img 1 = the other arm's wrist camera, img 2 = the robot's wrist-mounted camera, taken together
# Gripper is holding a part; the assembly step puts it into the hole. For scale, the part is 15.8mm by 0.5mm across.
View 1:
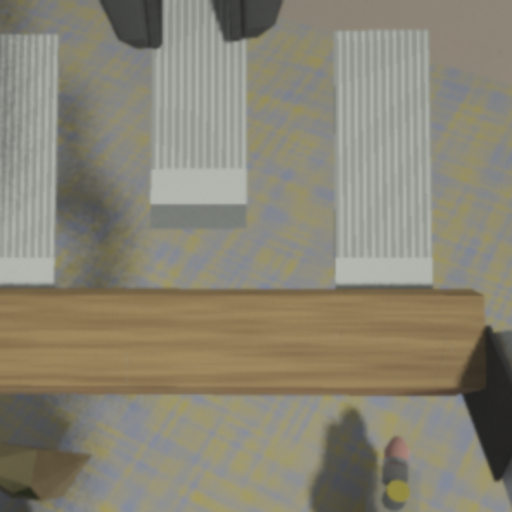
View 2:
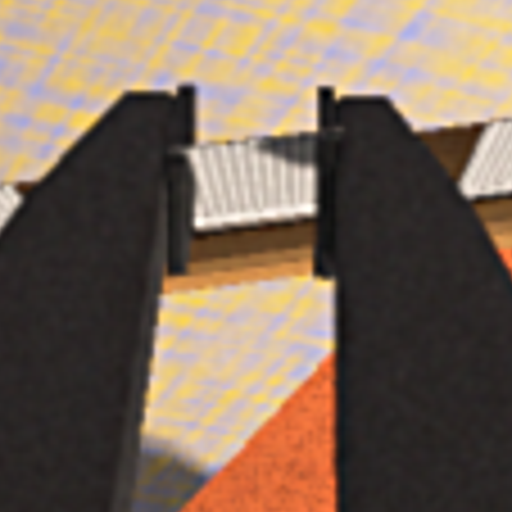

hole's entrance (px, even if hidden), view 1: (193, 293)
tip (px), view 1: (198, 228)
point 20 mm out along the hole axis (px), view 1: (194, 176)
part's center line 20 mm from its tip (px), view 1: (199, 110)
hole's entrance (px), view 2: (260, 222)
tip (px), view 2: (265, 221)
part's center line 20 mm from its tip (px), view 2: (262, 192)
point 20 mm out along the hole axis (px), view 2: (256, 195)
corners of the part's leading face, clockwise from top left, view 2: (198, 227), (332, 210), (332, 214), (199, 231)
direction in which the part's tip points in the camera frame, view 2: [-0.01, 0.34, 0.94]
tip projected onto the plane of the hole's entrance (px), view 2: (267, 234)
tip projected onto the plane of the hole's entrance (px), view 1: (198, 291)
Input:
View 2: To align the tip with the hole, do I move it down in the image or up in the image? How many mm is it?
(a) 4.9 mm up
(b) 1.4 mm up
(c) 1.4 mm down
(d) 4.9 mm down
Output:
b
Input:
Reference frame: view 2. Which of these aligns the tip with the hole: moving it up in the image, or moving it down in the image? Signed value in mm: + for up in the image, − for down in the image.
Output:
1.4
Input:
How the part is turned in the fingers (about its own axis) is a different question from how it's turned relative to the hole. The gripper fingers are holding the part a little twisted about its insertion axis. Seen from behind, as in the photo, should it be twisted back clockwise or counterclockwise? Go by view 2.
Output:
Clockwise
